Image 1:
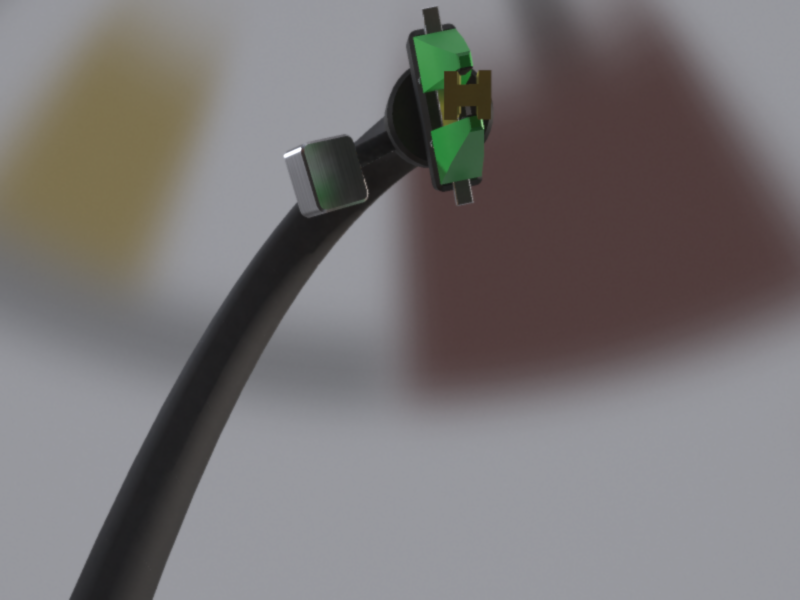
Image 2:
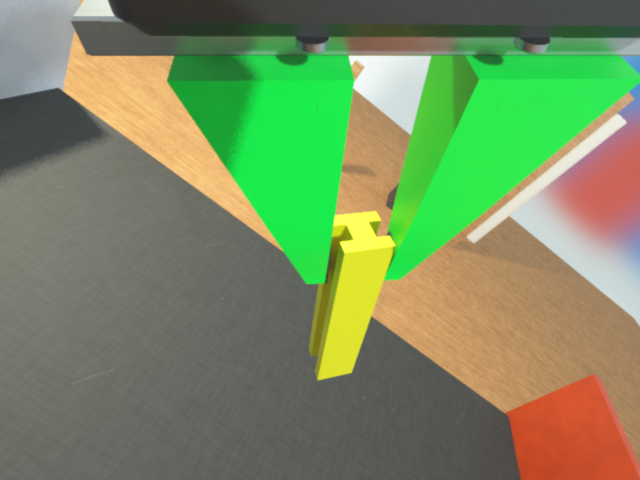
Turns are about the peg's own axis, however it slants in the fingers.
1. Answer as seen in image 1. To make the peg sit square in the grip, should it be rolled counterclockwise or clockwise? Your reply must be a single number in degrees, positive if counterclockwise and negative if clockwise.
11
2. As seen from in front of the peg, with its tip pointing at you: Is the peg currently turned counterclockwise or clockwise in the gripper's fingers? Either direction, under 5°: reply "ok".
Clockwise
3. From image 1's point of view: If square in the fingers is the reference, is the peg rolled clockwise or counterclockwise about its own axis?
Clockwise
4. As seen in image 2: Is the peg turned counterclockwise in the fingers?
Yes
